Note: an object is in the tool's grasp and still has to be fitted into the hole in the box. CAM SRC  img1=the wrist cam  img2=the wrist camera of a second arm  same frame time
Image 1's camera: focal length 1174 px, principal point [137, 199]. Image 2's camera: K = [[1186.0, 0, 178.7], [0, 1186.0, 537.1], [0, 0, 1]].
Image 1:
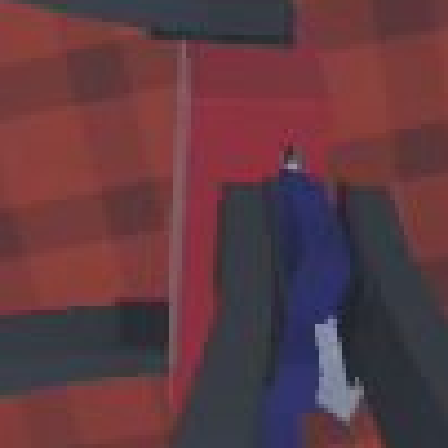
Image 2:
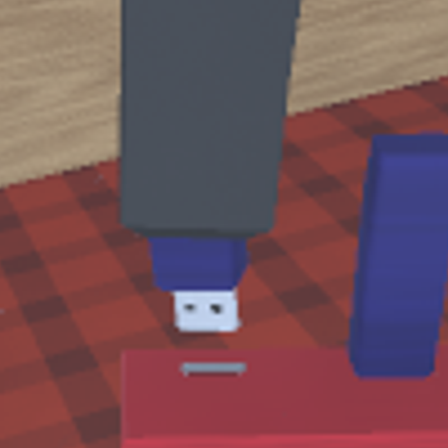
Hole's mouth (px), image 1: [290, 167]
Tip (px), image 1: [284, 183]
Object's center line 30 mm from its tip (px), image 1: [309, 264]
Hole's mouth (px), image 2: [213, 368]
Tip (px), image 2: [208, 327]
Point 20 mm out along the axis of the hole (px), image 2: [216, 229]
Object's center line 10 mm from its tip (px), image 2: [199, 256]
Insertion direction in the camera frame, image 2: [0.00, 0.80, 0.60]
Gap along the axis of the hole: 7 mm
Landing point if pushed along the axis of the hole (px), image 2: [207, 375]
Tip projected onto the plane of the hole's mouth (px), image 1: [279, 162]

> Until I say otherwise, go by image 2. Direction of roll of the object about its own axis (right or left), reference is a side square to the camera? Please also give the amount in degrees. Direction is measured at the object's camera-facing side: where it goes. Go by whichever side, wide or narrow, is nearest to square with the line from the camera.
Hard to tell from this view: somewhere between 29° left and 4° right. I'd look again from closer, or from another side.

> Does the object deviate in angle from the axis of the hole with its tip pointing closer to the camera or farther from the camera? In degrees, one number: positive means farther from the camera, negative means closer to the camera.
0

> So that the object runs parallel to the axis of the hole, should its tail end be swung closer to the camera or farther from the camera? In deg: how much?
0°

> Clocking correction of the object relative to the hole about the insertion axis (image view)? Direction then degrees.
CCW 19 deg

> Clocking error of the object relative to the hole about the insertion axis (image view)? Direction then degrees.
CW 19 deg

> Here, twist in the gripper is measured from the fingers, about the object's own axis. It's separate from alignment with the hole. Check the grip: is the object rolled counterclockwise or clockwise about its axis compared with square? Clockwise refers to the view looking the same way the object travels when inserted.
Clockwise

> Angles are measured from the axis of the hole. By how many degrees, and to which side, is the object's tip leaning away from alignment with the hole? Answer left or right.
7 degrees, right

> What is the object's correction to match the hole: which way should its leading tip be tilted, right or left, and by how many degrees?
Left, 7 degrees

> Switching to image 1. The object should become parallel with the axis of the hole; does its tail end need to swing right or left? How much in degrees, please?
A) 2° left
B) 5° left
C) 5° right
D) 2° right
A

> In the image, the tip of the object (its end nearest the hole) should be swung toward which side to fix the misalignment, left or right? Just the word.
right
